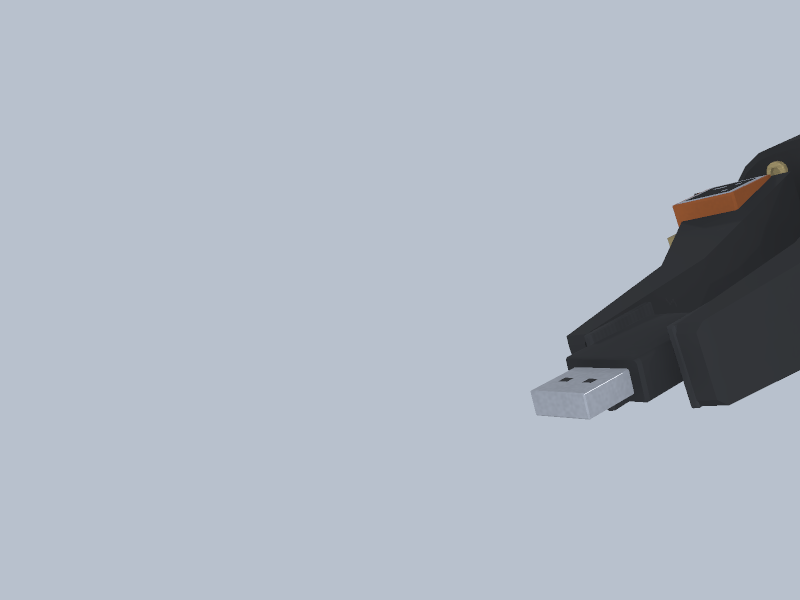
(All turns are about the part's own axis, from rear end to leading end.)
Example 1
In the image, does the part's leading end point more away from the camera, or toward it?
Toward

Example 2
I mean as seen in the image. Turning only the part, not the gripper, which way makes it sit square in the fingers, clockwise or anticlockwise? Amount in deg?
Anticlockwise, 5°

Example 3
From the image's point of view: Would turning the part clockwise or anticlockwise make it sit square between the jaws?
Anticlockwise

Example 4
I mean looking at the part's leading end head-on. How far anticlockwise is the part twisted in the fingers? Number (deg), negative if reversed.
-5
